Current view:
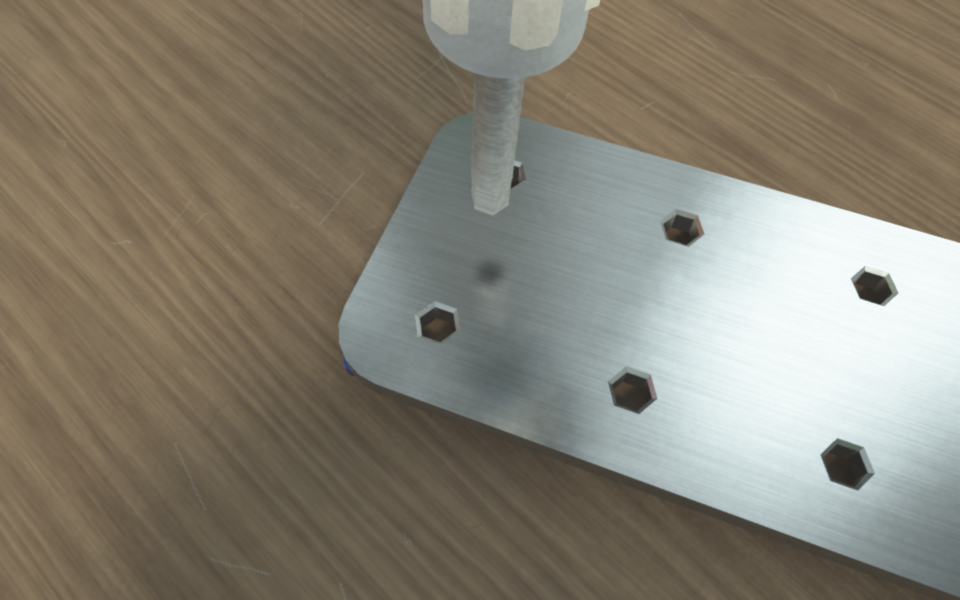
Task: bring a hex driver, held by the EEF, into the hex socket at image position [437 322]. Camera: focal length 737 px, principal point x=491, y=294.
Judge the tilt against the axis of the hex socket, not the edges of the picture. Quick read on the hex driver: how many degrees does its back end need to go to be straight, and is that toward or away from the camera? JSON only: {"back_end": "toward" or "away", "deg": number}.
{"back_end": "away", "deg": 4}

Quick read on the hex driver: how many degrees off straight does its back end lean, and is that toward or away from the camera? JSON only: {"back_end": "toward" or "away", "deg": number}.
{"back_end": "toward", "deg": 4}

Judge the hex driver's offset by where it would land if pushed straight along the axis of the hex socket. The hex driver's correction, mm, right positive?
-13.1 mm

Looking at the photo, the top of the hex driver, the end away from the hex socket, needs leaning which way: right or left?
left

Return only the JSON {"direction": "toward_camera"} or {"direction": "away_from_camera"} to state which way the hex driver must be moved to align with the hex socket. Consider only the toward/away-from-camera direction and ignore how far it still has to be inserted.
{"direction": "toward_camera"}
